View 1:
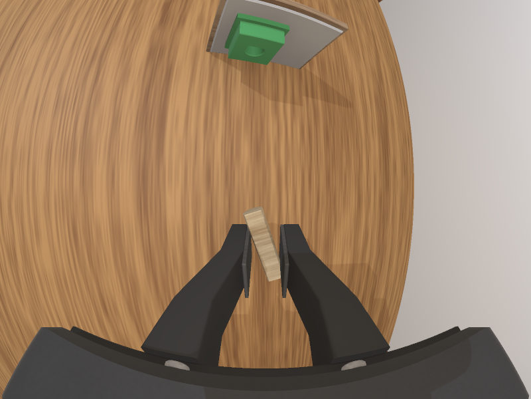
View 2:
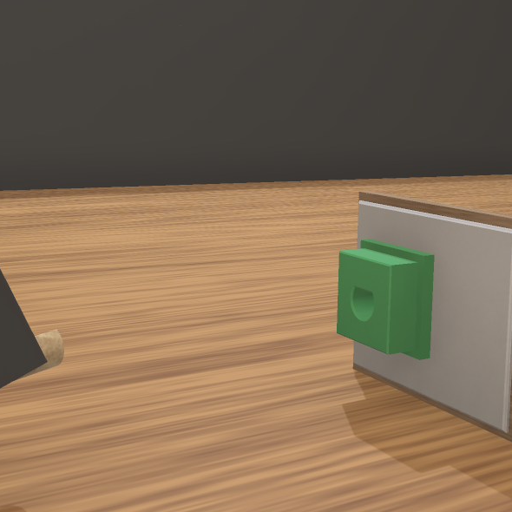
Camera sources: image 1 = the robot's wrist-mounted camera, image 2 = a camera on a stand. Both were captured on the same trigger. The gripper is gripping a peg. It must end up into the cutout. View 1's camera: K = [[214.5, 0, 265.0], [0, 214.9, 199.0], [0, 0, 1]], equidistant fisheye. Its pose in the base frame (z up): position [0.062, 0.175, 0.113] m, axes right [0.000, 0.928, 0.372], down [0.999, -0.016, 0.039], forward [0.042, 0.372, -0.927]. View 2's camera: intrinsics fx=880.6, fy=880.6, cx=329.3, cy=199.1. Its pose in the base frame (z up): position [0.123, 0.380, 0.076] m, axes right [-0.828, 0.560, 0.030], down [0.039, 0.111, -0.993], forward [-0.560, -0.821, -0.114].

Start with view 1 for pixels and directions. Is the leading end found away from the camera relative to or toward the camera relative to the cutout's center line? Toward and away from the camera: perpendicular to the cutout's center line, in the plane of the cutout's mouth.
away
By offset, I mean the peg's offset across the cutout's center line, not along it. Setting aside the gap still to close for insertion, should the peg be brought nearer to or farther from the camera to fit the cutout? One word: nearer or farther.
nearer
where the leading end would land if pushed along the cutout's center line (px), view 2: (361, 304)
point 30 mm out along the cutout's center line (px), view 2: (258, 314)
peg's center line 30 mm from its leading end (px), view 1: (272, 267)
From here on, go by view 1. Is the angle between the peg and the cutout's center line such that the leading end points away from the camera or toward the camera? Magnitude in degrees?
toward, 10.2°
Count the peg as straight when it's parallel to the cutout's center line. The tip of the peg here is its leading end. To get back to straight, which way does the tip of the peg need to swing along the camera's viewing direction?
Away from the camera
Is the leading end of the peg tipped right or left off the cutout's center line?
left
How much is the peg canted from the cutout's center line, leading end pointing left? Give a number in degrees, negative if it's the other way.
18.2
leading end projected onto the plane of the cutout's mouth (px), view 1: (254, 51)
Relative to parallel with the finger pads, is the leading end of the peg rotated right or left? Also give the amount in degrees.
left, 17.6°
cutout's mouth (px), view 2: (361, 301)
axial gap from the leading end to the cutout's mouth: 78 mm
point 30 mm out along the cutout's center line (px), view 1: (253, 102)
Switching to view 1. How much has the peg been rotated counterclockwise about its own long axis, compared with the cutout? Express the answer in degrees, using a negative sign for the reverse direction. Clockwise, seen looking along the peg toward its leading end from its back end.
21.8
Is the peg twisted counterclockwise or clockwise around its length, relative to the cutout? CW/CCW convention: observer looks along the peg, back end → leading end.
counterclockwise
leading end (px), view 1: (252, 210)
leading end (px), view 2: (49, 345)
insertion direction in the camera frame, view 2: [0.83, -0.04, 0.56]
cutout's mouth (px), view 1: (254, 50)
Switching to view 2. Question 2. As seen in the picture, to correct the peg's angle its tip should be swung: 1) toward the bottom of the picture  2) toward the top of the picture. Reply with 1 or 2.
1
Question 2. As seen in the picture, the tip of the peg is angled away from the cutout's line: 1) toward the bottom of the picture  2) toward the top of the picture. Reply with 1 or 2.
2
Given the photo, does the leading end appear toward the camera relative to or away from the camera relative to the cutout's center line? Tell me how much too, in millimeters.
0 mm
